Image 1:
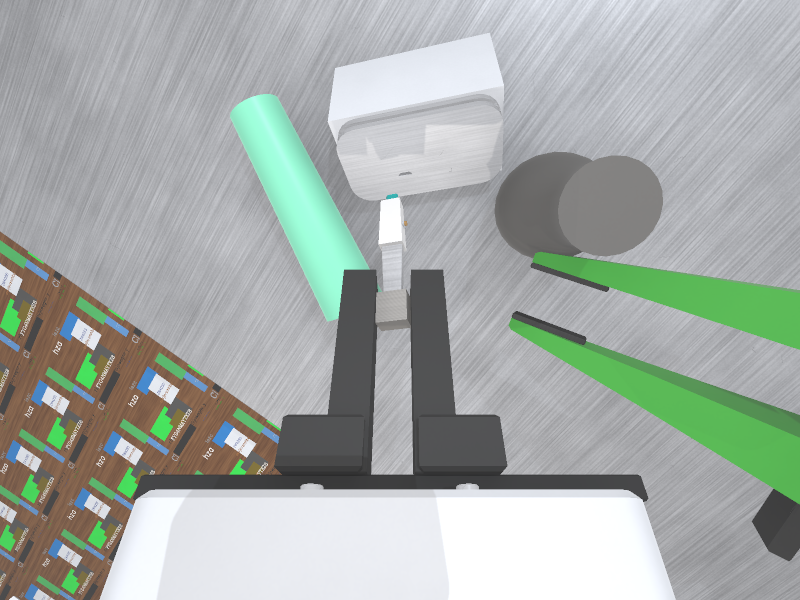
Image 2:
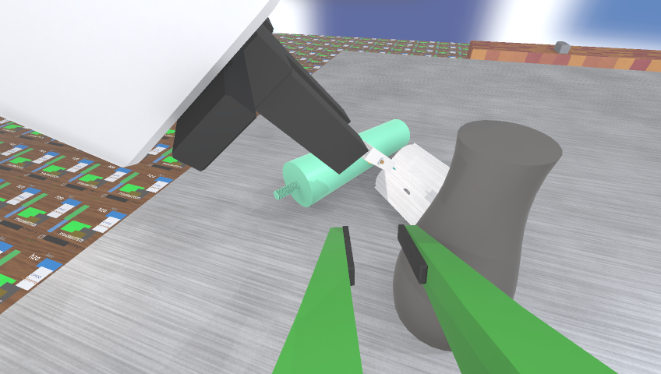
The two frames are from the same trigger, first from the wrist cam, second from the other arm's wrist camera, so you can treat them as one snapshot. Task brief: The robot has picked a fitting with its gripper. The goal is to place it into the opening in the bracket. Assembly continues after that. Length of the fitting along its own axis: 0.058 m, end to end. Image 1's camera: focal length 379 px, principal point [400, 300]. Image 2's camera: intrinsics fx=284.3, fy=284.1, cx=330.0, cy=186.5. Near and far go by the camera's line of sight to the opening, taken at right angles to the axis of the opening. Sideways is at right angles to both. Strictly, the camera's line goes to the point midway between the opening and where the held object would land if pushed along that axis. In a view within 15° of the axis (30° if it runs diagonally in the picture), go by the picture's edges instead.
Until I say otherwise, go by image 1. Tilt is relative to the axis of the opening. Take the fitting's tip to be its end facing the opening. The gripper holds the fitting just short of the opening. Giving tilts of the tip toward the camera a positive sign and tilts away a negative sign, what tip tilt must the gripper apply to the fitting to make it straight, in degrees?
-6°

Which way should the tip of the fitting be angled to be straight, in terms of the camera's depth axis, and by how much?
Away from the camera, 6°

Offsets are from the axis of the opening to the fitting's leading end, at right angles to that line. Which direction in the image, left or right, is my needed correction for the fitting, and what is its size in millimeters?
Right, 6 mm

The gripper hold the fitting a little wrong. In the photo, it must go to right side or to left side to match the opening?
Right side

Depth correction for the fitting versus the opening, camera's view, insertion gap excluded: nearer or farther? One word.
farther

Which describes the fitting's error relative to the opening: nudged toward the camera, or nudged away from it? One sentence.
It's nudged toward the camera.

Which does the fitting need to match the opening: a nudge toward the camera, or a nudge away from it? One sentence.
It needs a nudge away from the camera.
